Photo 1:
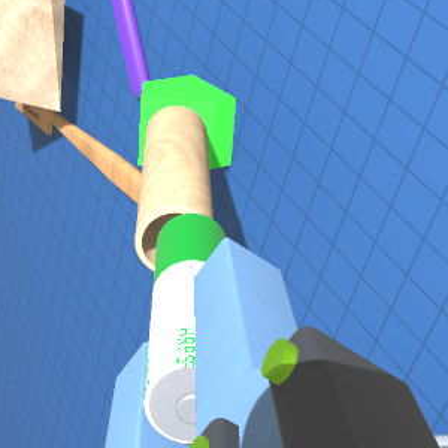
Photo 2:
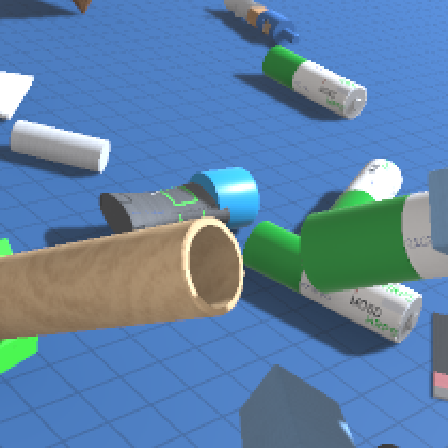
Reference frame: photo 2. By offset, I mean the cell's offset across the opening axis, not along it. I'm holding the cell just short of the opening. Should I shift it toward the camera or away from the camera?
I should shift it toward the camera.
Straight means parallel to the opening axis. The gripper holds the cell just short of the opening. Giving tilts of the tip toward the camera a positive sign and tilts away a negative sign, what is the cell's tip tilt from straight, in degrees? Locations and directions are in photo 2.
+2°
